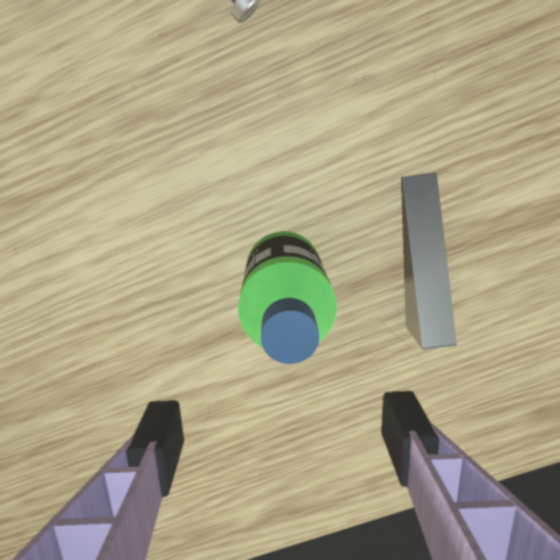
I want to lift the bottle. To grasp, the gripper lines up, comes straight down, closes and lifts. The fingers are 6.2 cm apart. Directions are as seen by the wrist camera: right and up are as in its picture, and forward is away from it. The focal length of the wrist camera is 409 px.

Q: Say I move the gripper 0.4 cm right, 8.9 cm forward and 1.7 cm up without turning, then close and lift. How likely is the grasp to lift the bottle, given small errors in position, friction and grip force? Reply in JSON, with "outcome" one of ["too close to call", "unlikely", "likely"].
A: {"outcome": "likely"}
